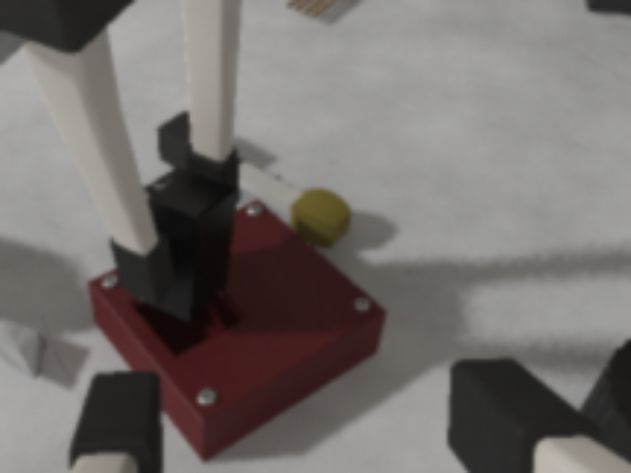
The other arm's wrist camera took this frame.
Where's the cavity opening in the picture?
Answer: (188, 309)
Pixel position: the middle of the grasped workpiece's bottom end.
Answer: (178, 293)
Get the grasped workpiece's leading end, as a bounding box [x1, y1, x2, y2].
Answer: [132, 267, 223, 321]
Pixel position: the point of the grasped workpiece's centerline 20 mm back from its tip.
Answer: (183, 237)
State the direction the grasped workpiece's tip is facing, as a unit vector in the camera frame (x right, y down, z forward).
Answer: [-0.08, 0.84, 0.54]
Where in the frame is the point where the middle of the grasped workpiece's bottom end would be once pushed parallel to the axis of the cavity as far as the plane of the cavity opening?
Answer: (179, 299)
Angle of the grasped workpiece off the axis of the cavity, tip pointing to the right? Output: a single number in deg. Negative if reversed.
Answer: -6
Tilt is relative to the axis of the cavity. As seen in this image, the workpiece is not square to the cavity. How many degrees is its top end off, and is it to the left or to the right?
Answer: 6 degrees, to the right
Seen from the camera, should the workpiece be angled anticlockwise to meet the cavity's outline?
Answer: No
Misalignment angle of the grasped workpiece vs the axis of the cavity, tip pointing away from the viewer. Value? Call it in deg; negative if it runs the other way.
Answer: -12
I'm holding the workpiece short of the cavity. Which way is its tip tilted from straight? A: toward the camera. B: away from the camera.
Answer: A
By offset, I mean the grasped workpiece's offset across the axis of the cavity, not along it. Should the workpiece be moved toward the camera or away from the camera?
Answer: toward the camera
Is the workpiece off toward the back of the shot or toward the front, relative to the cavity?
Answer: Toward the back
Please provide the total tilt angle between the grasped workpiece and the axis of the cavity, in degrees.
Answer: 14
